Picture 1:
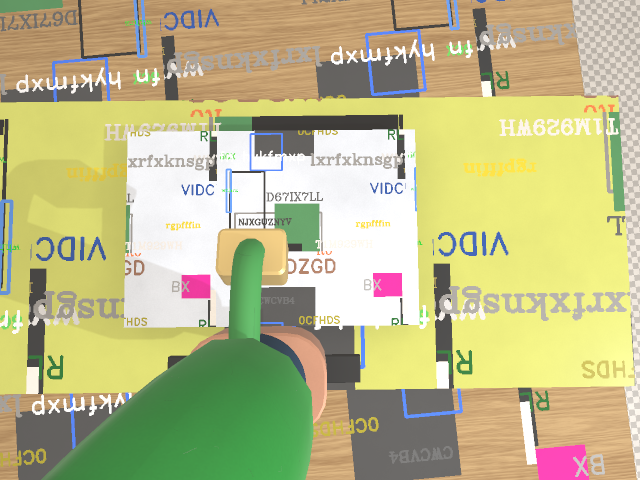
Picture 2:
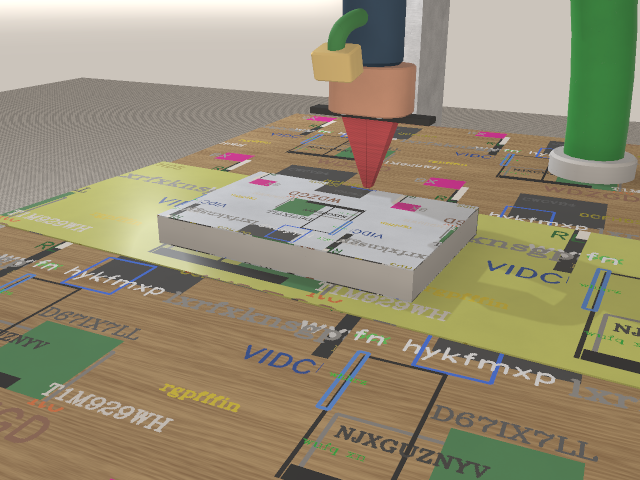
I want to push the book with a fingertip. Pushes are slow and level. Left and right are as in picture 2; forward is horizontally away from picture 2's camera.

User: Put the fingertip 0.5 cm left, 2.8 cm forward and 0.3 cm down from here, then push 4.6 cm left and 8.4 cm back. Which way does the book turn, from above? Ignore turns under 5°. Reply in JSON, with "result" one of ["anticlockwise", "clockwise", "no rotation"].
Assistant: {"result": "anticlockwise"}
